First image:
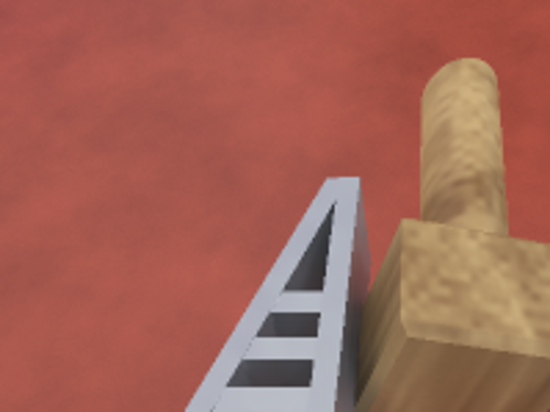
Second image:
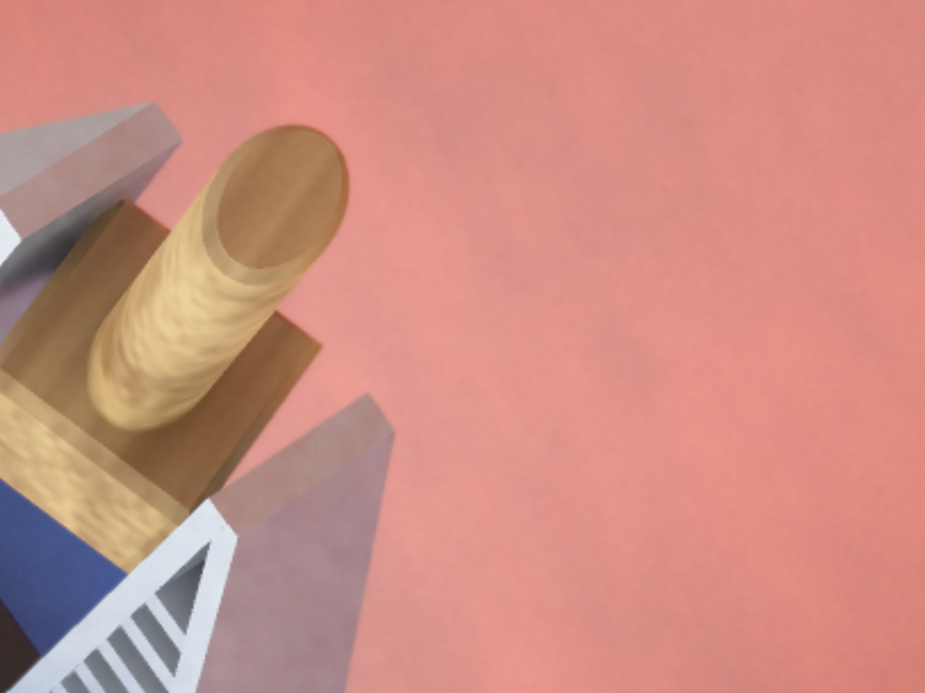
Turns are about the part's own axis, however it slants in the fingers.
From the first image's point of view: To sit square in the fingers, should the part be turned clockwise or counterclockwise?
Counterclockwise
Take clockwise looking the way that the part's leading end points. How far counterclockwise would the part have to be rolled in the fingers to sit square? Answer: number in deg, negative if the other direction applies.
18
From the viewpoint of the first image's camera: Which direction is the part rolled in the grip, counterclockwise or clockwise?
Clockwise
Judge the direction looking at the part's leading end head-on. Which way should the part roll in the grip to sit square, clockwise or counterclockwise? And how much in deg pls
18° clockwise
